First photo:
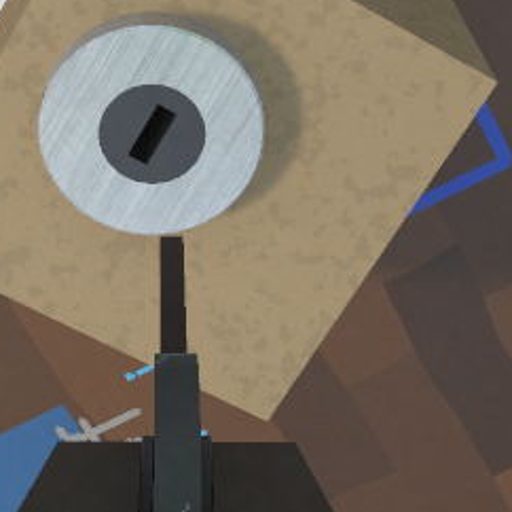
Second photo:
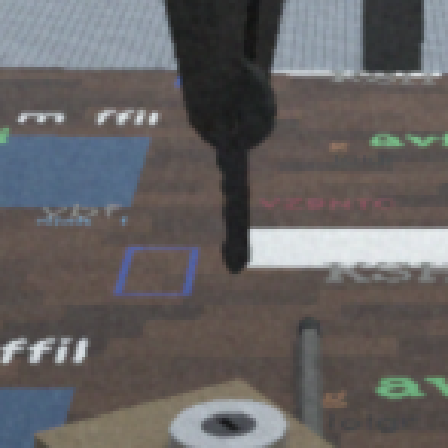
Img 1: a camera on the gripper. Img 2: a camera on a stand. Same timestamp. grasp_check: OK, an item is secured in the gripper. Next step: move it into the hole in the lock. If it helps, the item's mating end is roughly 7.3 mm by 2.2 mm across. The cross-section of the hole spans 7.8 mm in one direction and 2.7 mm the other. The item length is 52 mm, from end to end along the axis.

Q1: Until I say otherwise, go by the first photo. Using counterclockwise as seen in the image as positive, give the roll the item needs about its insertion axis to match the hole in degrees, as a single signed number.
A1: -29
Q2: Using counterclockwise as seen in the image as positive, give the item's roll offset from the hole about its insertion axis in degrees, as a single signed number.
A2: 29
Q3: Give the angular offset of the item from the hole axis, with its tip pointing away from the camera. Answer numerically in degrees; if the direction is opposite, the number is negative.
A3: -1
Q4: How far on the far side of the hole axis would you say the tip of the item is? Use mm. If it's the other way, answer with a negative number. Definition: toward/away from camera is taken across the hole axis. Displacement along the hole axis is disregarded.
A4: -4
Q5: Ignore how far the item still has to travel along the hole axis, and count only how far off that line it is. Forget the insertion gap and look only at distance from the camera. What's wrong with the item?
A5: Too close to the camera.
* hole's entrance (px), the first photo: [152, 134]
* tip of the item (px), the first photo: [171, 255]
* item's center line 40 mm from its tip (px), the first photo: [175, 495]
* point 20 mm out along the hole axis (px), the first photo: [149, 200]
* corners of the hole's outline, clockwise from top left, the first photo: [157, 103], [177, 113], [146, 164], [127, 155]
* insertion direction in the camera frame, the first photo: [-0.04, -0.41, 0.91]
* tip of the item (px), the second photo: [235, 272]
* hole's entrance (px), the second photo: [229, 424]
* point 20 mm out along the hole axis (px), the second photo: [227, 349]
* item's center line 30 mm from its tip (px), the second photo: [231, 151]
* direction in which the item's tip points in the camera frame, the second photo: [-0.05, 0.94, 0.33]
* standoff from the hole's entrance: 42 mm
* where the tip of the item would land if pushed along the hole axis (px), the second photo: [237, 431]
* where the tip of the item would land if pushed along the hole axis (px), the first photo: [171, 106]
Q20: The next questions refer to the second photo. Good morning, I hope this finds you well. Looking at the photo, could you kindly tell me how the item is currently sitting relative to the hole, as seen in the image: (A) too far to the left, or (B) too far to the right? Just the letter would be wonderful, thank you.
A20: B
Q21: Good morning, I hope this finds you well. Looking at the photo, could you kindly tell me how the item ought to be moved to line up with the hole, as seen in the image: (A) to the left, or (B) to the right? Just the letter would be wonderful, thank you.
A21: A
